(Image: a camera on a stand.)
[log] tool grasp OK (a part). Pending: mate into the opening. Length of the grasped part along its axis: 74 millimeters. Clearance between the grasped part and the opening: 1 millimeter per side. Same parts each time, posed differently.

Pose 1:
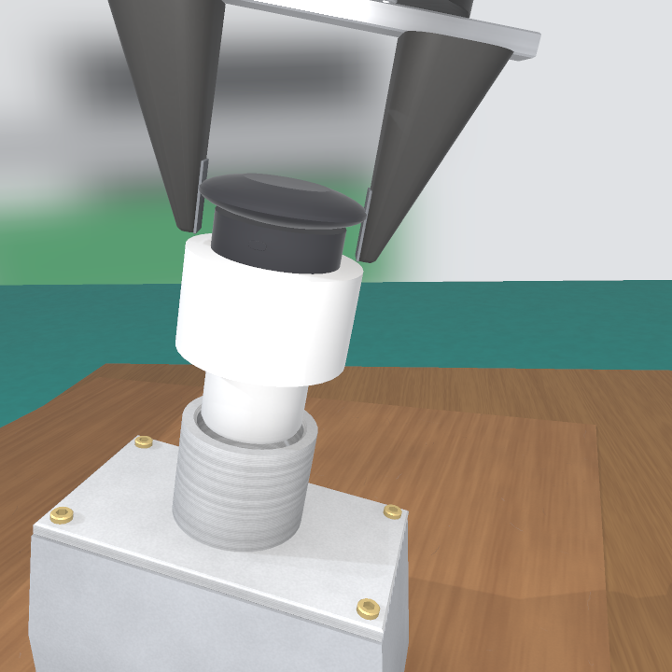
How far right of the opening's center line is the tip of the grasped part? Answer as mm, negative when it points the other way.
0
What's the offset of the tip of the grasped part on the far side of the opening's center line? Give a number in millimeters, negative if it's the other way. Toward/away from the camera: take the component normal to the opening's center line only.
0
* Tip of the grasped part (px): (251, 419)

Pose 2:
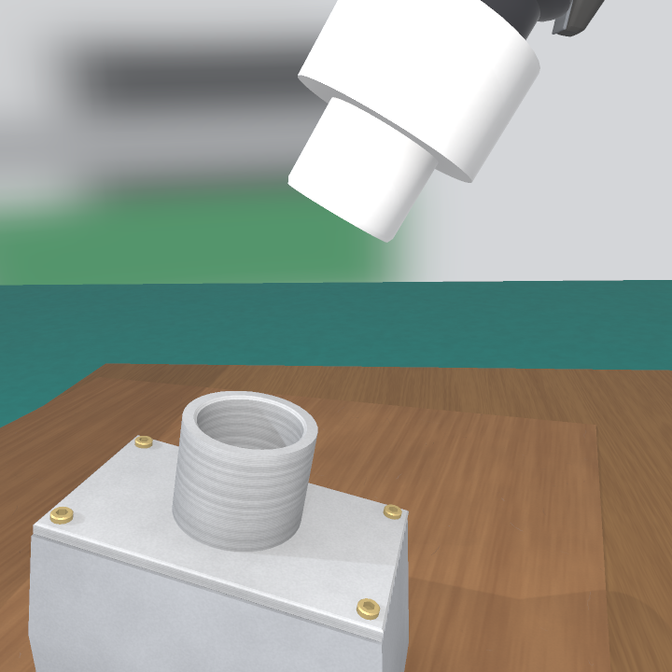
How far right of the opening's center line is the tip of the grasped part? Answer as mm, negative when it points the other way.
+15
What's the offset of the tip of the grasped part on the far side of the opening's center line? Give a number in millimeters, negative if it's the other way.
-14
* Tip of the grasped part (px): (338, 213)

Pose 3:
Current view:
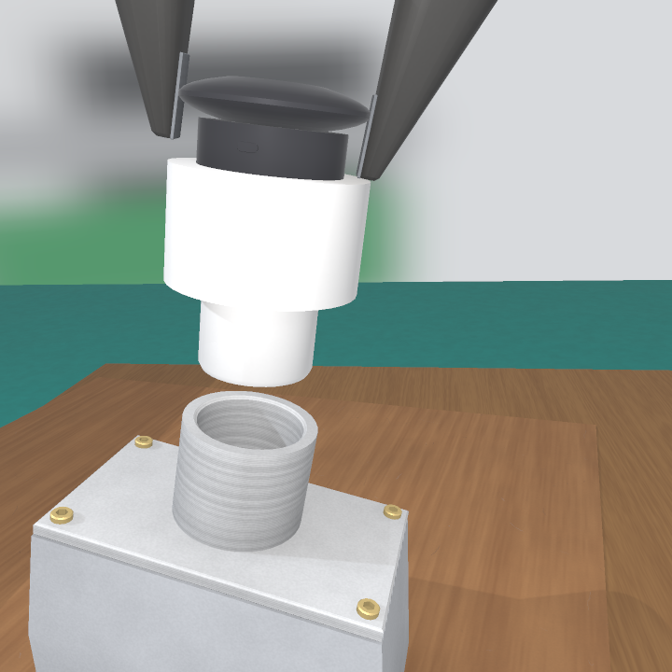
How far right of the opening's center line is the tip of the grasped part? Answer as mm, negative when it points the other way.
-1
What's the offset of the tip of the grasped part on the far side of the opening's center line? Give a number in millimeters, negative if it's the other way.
-16
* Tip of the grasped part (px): (255, 365)

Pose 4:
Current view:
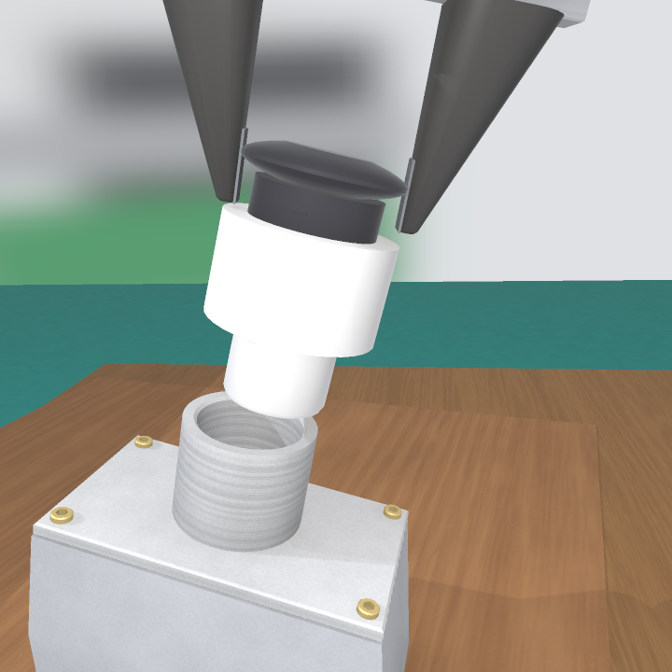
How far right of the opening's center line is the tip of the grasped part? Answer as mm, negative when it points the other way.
+6
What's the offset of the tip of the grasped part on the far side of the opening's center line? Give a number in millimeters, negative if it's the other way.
-2
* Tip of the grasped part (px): (273, 396)

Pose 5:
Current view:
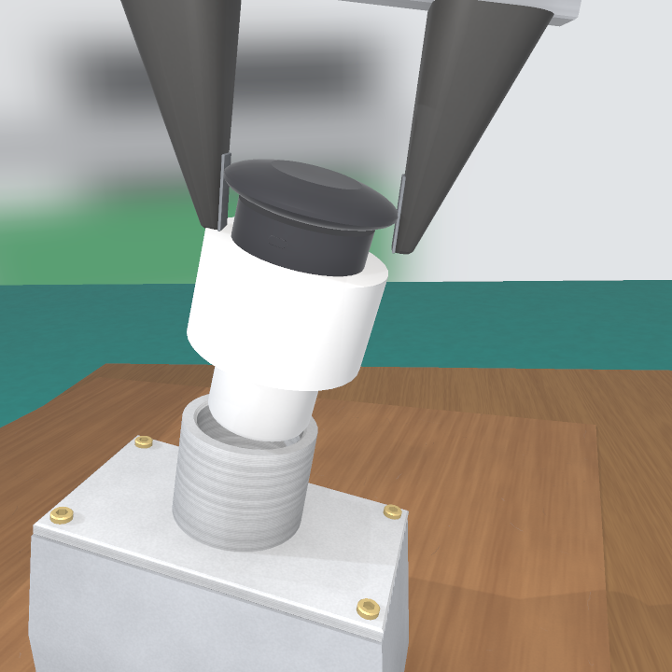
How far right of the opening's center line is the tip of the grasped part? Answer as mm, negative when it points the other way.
+2
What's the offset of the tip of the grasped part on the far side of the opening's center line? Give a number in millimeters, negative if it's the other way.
-4
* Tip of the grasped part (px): (258, 412)

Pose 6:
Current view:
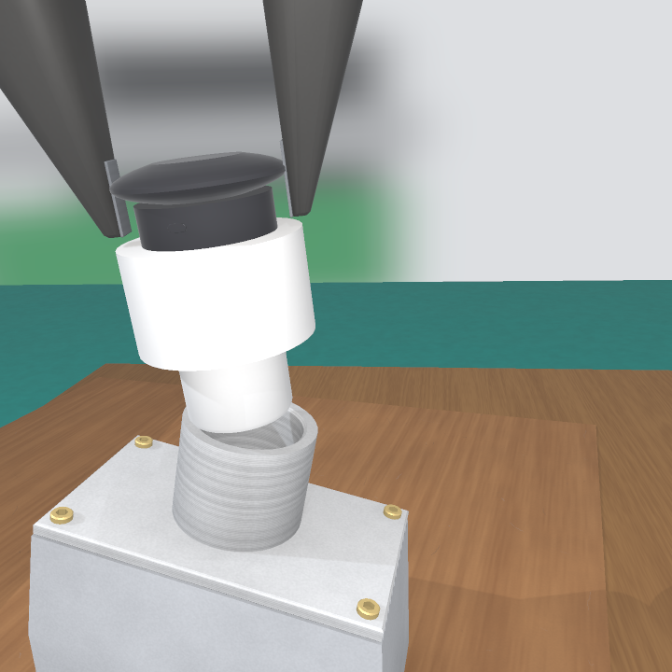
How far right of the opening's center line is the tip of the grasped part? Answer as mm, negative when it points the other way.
-3
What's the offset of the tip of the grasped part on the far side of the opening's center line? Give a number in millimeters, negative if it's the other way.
-5
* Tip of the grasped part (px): (241, 409)

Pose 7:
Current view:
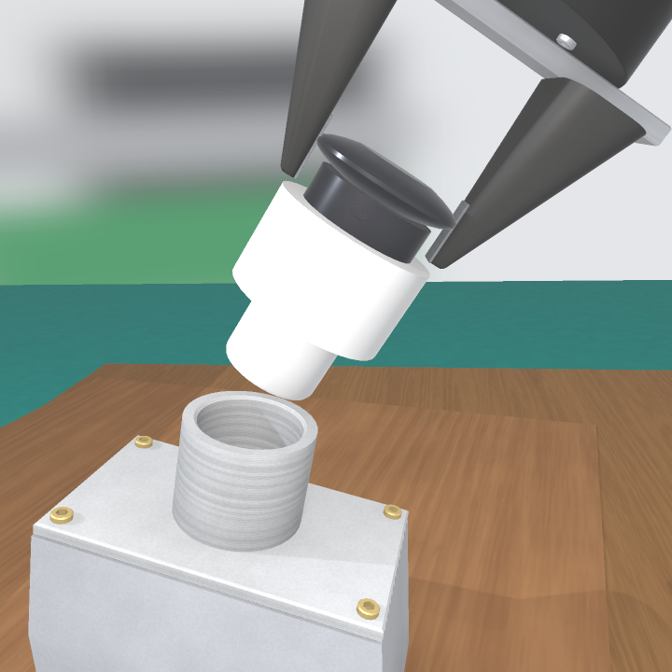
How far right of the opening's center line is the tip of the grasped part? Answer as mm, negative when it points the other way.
+3
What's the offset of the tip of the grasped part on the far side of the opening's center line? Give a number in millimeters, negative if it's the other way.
+8
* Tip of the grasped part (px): (268, 370)

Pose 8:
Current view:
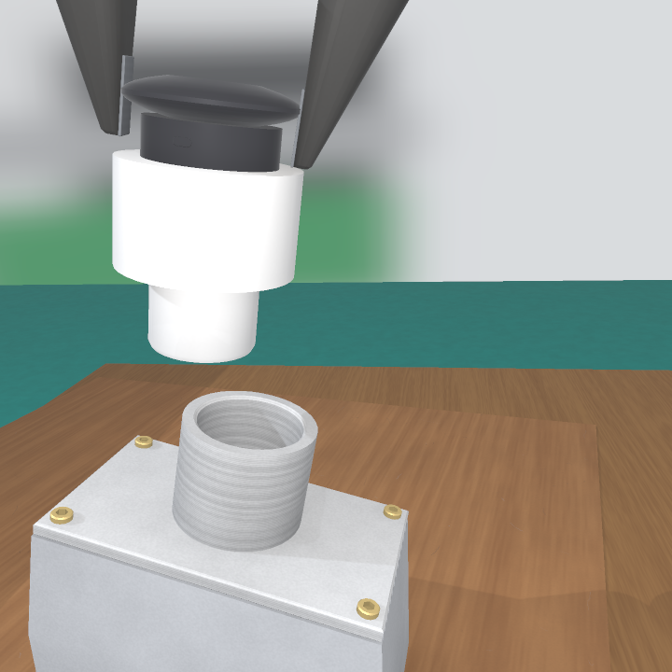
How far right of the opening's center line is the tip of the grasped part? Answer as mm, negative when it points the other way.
-18
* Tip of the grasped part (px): (202, 343)
